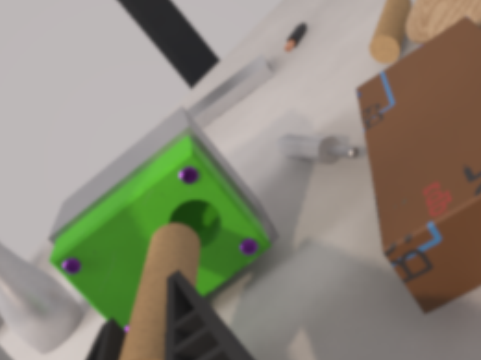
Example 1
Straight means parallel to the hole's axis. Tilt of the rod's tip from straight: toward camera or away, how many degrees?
Toward, 5°
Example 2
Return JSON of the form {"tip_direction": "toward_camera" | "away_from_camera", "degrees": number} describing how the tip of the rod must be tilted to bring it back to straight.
{"tip_direction": "away_from_camera", "degrees": 5}
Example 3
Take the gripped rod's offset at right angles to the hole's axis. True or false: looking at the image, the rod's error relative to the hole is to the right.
False
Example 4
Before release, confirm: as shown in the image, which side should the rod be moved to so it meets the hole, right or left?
Right
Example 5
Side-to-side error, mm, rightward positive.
-7 mm
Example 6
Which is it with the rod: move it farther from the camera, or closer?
Move it closer to the camera, 2 mm.
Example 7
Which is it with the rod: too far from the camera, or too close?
Too far from the camera, 2 mm.
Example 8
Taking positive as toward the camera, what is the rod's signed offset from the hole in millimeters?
-2 mm
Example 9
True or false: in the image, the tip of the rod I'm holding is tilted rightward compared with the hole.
True
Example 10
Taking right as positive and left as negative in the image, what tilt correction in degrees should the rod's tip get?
-8°
